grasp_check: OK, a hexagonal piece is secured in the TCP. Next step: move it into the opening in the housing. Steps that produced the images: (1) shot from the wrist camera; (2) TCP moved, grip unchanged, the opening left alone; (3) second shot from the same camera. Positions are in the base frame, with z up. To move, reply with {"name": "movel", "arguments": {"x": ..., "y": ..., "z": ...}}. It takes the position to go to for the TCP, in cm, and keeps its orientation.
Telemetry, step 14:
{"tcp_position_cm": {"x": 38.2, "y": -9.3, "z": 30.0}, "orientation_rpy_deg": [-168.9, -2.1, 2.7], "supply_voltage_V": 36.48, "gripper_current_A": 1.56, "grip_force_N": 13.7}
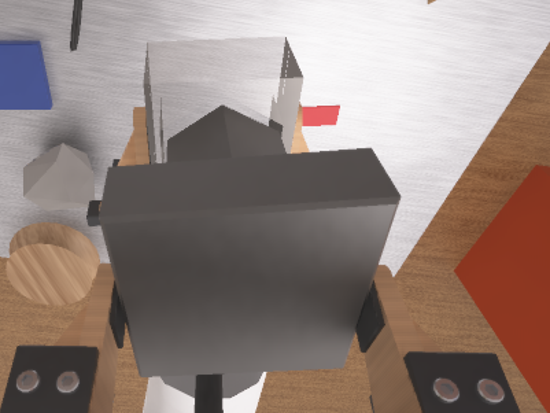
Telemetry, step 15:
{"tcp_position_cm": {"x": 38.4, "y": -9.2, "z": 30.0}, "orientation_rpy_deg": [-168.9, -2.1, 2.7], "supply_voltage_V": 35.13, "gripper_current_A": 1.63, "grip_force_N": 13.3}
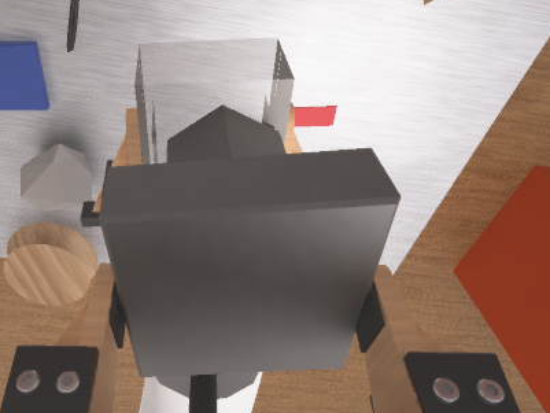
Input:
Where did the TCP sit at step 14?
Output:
{"x": 38.2, "y": -9.3, "z": 30.0}
